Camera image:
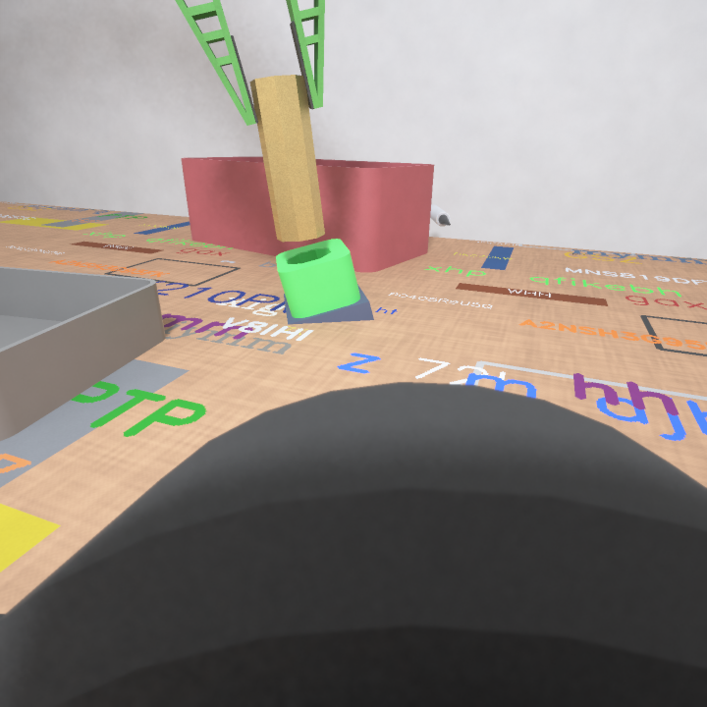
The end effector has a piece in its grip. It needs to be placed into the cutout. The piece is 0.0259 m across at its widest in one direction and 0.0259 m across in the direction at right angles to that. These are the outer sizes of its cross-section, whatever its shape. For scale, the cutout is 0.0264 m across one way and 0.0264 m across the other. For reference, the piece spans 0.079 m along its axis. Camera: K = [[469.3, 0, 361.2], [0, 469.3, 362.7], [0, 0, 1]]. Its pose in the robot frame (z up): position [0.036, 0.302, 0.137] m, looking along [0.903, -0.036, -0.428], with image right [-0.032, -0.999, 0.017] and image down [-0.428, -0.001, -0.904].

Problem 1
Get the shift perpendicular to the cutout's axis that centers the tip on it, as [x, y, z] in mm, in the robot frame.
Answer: [1.9, -0.8, 0.3]
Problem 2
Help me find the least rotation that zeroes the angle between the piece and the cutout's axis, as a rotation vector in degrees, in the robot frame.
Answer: [-7, -2, 0]
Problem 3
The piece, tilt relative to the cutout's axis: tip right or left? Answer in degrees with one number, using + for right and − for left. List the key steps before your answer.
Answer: Tip at (301, 236)
50 mm back along its center line: (286, 141)
If it were straight, that would be at (275, 144)
The difference has a component of 11.9 px right
At about 1.88 px/mm, that's 11.9 / 1.88 = 6.3 mm
Its rear end leans asin(6.3 / 50) = 7° that way, so its tip points left
=> -7
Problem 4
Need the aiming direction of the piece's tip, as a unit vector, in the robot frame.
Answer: [0.01, -0.11, -0.99]
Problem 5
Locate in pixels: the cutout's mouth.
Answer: (308, 255)
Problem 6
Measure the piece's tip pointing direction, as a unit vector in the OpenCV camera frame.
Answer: [0.10, 0.89, 0.44]
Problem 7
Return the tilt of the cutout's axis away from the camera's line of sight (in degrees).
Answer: 77°
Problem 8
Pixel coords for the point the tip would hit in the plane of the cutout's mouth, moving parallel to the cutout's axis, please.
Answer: (306, 257)
